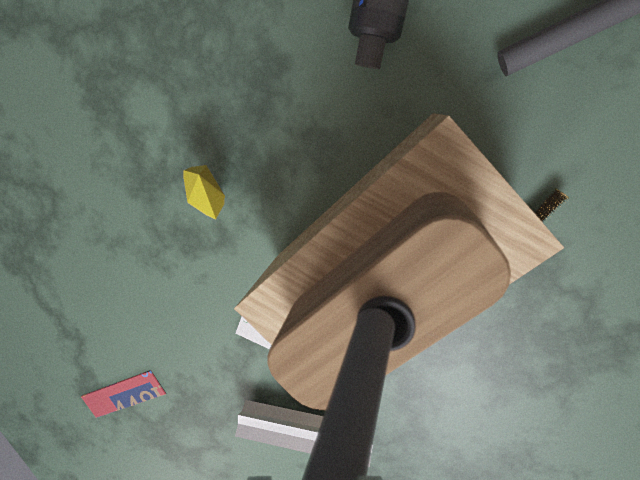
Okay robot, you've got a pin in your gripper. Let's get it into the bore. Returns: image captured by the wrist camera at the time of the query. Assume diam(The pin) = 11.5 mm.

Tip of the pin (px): (375,324)
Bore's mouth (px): (385,326)
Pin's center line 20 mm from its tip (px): (363,370)
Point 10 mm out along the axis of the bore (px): (384,345)
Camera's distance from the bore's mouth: 12.4 cm
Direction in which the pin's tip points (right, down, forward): [0.28, -0.39, 0.87]
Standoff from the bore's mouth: 2.1 mm
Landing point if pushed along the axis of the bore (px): (375,321)

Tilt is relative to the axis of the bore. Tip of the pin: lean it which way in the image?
Left

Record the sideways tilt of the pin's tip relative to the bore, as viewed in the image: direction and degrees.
Right, 5°

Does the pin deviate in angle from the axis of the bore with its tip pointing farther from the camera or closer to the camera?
Closer

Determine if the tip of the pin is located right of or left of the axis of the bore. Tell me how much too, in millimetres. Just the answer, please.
3.0 mm left

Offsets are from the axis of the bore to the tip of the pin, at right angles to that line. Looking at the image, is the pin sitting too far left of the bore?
Yes

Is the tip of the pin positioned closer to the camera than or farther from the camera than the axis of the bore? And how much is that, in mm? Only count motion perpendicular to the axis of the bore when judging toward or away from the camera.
1.6 mm closer

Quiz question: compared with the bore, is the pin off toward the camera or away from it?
Toward it
